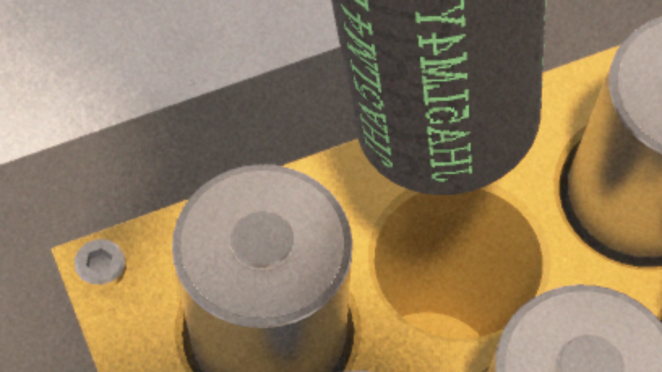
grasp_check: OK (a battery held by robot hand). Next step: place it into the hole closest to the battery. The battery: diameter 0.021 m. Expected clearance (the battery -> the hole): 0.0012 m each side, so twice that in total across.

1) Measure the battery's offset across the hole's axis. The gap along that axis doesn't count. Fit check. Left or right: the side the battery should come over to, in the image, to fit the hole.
Right

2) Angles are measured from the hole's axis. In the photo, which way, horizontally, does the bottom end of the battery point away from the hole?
Right

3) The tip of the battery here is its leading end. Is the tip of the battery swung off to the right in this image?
Yes.

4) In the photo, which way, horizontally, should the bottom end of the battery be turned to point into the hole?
Left
